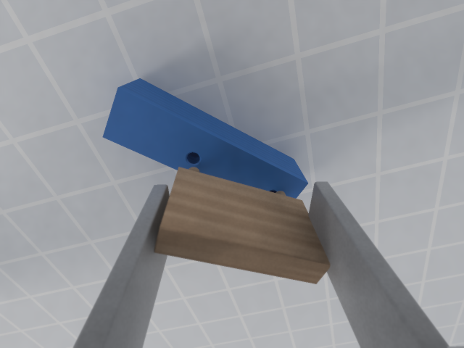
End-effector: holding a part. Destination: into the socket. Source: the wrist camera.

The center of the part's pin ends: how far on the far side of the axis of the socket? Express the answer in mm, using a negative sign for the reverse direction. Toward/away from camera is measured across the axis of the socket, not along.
2

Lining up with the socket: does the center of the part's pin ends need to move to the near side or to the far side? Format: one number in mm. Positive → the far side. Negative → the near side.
-2

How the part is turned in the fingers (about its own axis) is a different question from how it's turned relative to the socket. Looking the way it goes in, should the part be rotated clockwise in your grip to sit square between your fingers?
No

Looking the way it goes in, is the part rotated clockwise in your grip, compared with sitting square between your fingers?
Yes

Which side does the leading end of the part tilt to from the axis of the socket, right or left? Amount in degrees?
1° left

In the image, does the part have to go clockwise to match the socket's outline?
Yes.

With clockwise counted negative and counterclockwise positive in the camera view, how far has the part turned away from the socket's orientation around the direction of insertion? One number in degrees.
+10°

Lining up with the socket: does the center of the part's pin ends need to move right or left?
left
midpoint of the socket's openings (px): (234, 178)
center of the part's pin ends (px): (238, 183)
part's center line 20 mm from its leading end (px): (241, 209)
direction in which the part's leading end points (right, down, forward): [-0.04, -0.51, 0.86]
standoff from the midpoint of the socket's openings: 2 mm
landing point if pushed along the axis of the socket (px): (238, 181)
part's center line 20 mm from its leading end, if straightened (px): (240, 207)
